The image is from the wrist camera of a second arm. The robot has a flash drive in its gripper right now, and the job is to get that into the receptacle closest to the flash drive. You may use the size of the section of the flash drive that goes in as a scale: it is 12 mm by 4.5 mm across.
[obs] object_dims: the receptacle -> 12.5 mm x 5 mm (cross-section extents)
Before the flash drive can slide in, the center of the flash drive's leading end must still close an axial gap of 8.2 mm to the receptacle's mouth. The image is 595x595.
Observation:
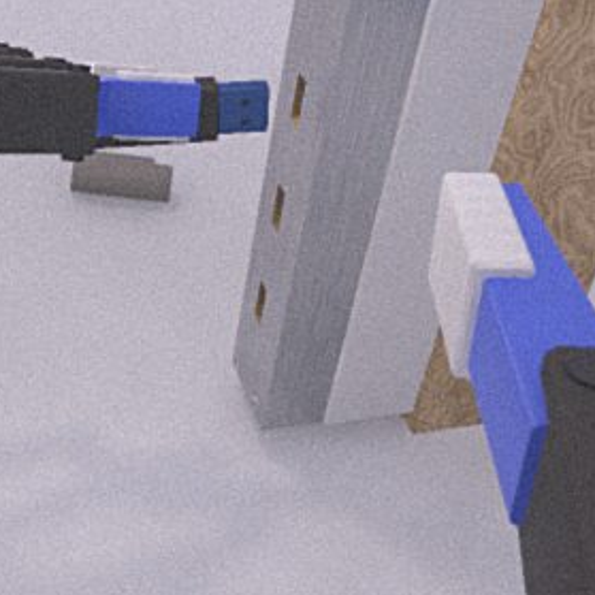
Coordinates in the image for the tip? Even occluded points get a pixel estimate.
(267, 105)

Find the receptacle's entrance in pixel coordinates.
(298, 100)

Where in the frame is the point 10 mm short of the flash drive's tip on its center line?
(225, 108)

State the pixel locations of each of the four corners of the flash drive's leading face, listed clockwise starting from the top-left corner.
(266, 78), (270, 88), (268, 132), (264, 122)

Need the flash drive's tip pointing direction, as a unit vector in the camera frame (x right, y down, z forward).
[0.99, -0.07, 0.10]

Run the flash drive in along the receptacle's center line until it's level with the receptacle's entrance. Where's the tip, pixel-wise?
(299, 104)

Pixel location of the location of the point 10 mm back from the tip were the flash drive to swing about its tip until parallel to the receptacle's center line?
(227, 107)

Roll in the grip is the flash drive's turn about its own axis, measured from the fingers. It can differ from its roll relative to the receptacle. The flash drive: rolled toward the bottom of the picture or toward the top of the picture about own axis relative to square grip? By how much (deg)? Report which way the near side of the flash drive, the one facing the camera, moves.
down, 22°

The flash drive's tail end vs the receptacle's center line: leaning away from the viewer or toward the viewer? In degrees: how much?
away, 11°

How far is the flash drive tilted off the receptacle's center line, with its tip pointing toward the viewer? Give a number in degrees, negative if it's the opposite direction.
11

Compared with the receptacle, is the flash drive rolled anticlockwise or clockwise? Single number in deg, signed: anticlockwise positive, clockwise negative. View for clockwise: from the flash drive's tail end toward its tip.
-1

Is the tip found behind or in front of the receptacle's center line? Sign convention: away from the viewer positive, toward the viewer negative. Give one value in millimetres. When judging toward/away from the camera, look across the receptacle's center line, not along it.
-0.7
